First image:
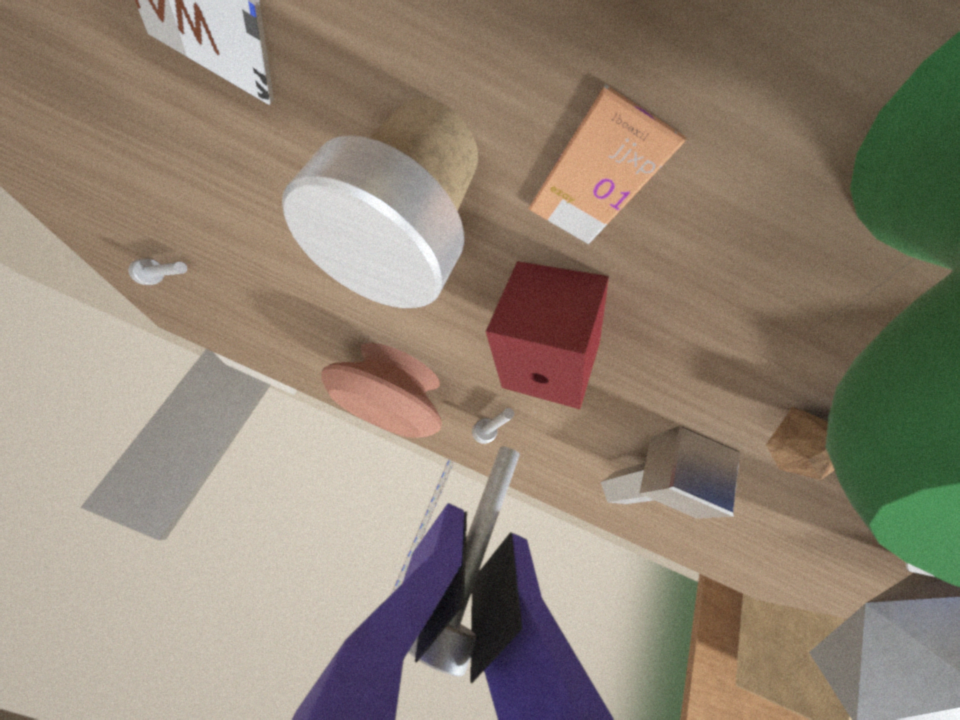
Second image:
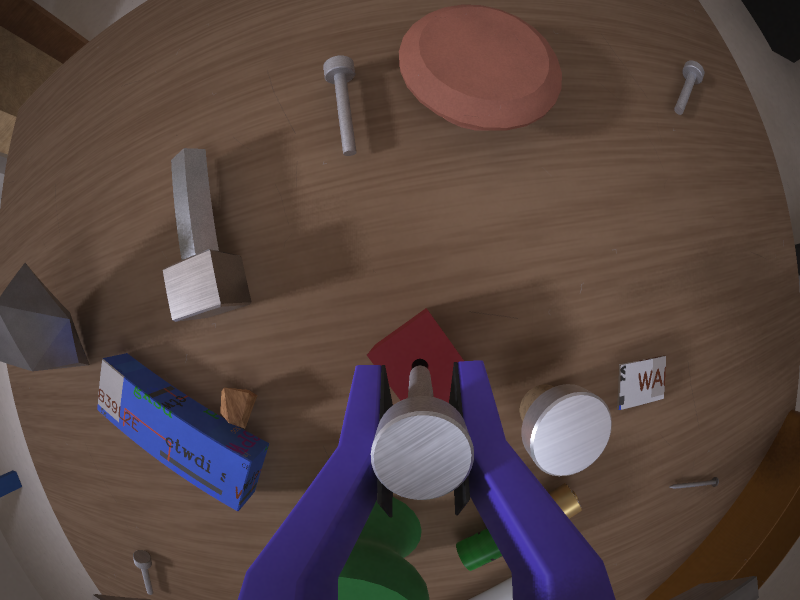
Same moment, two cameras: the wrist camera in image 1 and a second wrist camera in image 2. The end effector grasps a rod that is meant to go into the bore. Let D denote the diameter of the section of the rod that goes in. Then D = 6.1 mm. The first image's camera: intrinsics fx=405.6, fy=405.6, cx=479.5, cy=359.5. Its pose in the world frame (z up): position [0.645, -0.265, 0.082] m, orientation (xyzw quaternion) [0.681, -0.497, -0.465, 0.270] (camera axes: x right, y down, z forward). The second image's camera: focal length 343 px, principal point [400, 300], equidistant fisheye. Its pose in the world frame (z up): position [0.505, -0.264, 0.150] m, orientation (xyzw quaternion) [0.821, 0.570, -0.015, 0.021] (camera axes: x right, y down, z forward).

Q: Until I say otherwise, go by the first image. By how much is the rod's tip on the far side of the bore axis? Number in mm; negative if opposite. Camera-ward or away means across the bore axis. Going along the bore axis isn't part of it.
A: +2.5
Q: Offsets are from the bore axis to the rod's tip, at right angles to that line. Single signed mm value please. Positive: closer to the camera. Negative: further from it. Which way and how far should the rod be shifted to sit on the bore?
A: 2.5
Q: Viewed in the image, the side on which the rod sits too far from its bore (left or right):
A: Left
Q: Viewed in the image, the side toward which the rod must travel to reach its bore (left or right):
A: Right
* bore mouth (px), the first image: [538, 378]
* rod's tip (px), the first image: [509, 450]
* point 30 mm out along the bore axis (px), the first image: [506, 469]
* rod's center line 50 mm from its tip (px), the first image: [439, 644]
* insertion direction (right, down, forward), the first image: [0.36, -0.83, 0.42]
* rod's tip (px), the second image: [420, 375]
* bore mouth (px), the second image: [419, 367]
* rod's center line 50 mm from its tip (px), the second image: [422, 450]
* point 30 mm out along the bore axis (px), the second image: [420, 389]
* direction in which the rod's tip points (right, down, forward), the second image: [0.05, -0.02, 1.00]
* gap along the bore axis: 24.0 mm
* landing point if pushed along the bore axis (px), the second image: [419, 360]
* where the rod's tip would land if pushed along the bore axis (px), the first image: [535, 380]
